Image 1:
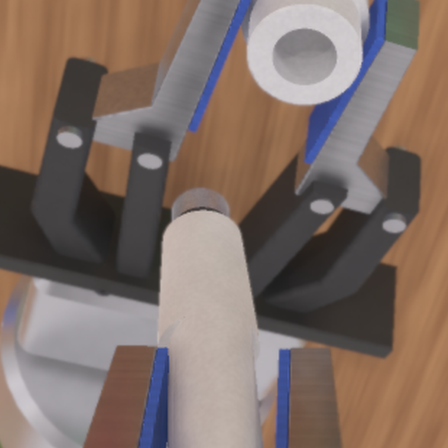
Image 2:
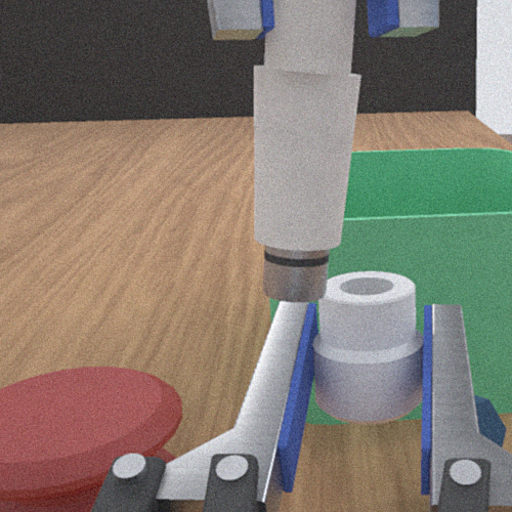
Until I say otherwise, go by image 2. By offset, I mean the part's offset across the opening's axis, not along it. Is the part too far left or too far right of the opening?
left
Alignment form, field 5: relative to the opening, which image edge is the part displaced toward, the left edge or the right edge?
Left edge
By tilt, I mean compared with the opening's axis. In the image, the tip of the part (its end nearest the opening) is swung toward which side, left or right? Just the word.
left
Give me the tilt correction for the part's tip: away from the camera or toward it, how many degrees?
Away from the camera, 2°
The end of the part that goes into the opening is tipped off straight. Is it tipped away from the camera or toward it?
toward
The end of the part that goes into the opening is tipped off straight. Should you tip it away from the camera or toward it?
away
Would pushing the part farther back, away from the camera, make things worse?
No
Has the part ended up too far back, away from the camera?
No
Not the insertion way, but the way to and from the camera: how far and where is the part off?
27 mm too close to the camera
